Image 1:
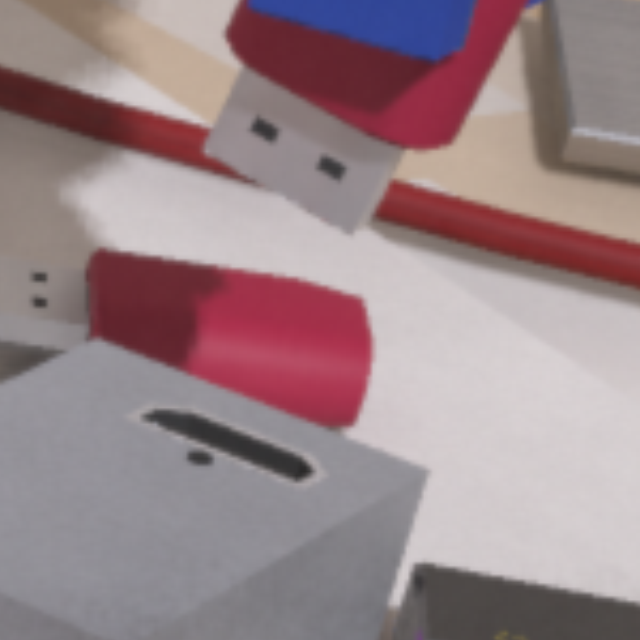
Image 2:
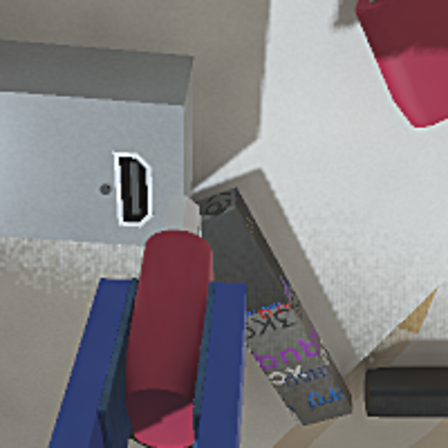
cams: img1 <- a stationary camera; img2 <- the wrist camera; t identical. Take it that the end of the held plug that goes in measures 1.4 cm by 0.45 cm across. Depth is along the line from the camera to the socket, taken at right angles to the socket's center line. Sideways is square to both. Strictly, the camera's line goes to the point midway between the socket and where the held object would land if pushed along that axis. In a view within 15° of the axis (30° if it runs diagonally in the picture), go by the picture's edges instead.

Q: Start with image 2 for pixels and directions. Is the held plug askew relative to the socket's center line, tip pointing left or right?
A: left

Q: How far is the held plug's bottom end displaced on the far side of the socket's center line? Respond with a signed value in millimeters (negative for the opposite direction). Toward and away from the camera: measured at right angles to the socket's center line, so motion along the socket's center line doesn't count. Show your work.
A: Image 2: tip at x=186, y=226, socket at x=134, y=191
Image 1: tip at x=287, y=187, socket at x=231, y=442
Let g be the gap along the axis, d the offset away from image 2's camera, and s the offset to the right in image 2
s ≈ 9.8 mm
In image 2 it looks 3.1 mm out along the axis: 0.58 g + 0.81 d - 0.05 s = 3.1
In image 1 it looks 20.5 mm out along the axis: 0.92 g - 0.21 d + 0.33 s = 20.5
Solving: g = 17.0 mm, d = -7.7 mm
So: -7.7

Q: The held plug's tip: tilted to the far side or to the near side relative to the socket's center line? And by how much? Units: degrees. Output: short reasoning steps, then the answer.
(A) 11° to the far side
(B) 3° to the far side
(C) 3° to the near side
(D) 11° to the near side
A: Tip at x=186, y=226
30 mm back along its center line: x=165, y=393
If it were straight, that would be at x=165, y=366
The difference has a component of 29.2 px to the far side
At about 5.0 px/mm, that's 29.2 / 5.0 = 5.8 mm
Its back end leans asin(5.8 / 30) = 11° that way, so its tip points to the near side
So: D

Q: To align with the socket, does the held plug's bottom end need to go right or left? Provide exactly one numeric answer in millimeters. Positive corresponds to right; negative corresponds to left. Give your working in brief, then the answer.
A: Tip at x=186, y=226, socket at x=134, y=191
Gap along the axis ≈ 17.0 mm
Pushed straight in, it lands at x=195, y=168
Its miss has a component of 55.4 px right
Scale that way ≈ 5.65 px/mm
Offset = 55.4 / 5.65 = 9.8 mm
So: -9.8

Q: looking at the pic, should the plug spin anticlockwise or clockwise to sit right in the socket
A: clockwise

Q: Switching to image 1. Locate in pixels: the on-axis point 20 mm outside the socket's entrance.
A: x=296, y=208

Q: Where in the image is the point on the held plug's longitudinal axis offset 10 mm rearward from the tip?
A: x=341, y=78

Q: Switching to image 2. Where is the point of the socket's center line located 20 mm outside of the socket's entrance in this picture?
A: x=116, y=261

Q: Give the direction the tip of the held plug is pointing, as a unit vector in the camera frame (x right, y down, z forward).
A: [0.02, -0.80, 0.60]

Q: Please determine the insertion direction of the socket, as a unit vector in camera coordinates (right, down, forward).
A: [0.00, -0.67, 0.74]

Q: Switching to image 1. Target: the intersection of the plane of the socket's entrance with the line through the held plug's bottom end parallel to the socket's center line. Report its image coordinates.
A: x=234, y=381
